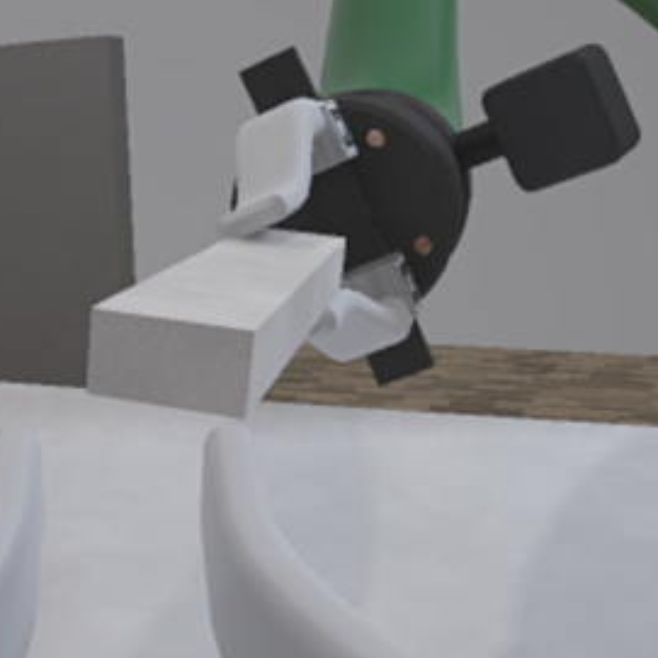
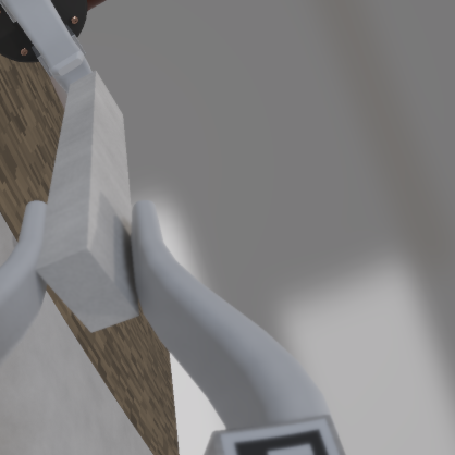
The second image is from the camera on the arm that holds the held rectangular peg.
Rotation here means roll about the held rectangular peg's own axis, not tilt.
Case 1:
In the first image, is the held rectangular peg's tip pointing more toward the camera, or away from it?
Toward
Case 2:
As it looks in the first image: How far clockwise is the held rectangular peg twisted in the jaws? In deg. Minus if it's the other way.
+30
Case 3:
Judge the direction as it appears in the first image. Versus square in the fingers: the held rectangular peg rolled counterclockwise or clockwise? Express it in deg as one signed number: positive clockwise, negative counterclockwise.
+30
